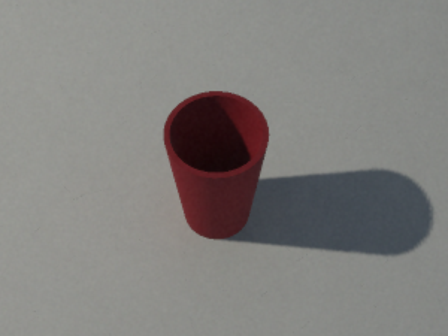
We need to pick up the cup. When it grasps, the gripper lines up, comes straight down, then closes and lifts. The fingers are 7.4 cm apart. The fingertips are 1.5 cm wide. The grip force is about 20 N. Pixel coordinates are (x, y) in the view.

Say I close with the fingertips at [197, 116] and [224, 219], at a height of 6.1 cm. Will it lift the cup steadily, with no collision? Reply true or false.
true
